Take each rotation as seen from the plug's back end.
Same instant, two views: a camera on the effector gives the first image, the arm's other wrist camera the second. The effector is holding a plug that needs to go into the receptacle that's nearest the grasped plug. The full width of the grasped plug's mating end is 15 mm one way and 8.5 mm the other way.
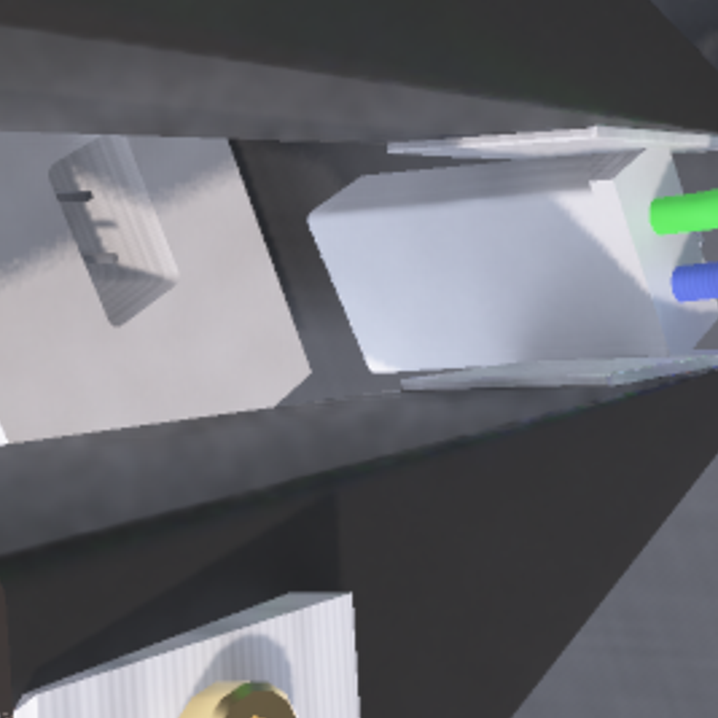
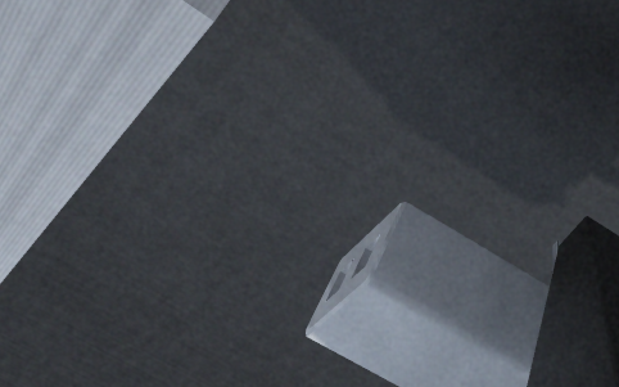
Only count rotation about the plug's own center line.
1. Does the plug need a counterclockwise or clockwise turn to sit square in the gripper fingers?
clockwise
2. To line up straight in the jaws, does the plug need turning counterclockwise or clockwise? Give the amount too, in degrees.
clockwise, 25 deg
